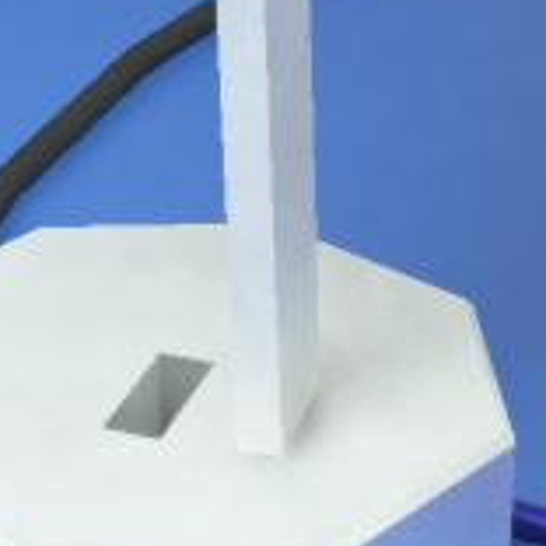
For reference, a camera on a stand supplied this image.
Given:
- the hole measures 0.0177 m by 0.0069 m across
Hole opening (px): (159, 394)
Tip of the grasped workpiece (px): (280, 417)
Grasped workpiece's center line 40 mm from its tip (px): (267, 85)
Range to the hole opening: 25.7 cm
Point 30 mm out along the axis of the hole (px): (156, 152)
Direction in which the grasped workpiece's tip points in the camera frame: [0.07, 0.91, 0.41]
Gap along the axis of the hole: 0.5 mm
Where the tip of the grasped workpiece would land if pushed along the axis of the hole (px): (280, 420)
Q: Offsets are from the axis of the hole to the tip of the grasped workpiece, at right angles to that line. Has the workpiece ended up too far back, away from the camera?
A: No
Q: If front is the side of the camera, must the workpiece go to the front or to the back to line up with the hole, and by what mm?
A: To the back, 5.4 mm.
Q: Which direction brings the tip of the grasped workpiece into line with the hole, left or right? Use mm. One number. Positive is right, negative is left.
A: -13.4
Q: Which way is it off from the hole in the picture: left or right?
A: Right
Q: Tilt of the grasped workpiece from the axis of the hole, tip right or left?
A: Right
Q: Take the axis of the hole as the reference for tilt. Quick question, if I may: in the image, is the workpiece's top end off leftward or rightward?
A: It is off 2° leftward.
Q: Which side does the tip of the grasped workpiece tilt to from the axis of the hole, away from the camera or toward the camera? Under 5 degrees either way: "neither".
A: neither
